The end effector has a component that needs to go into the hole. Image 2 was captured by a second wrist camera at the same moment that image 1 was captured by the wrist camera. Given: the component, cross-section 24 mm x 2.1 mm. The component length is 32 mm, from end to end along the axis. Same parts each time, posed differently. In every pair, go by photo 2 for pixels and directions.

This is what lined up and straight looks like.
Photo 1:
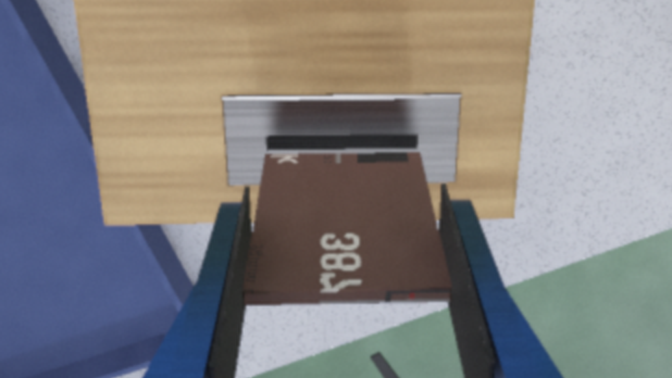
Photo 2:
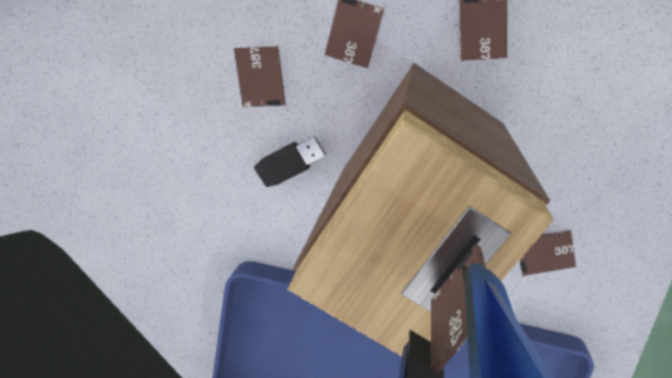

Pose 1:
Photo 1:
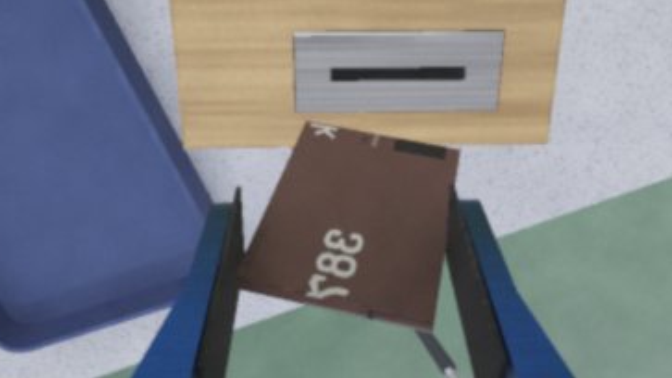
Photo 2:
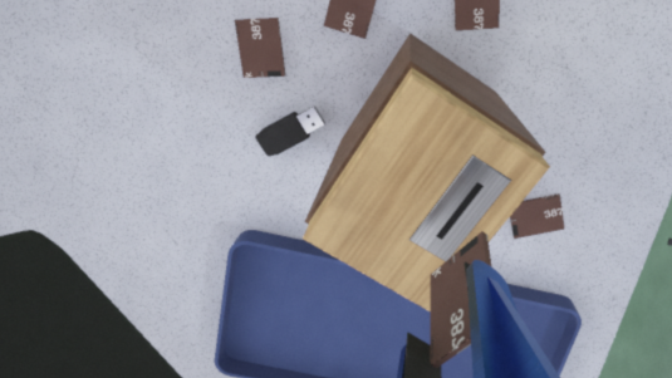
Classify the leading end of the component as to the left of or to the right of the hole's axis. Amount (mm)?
Left, 3.2 mm

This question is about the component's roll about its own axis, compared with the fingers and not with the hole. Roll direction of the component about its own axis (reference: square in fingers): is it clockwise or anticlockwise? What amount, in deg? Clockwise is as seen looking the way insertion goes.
Clockwise, 3°

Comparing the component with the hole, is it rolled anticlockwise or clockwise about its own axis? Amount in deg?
Clockwise, 4°

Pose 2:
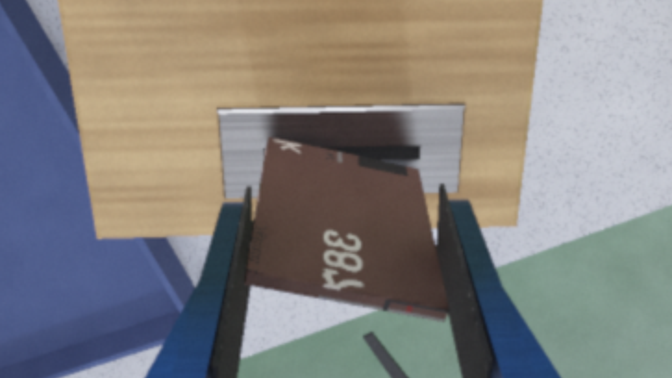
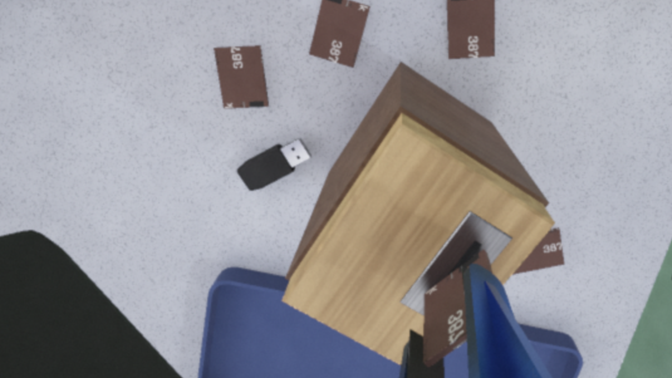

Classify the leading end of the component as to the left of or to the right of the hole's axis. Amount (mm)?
0.0 mm

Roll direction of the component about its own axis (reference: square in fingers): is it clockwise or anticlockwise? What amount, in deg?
Clockwise, 14°

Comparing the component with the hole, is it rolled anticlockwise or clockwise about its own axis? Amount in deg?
Clockwise, 14°
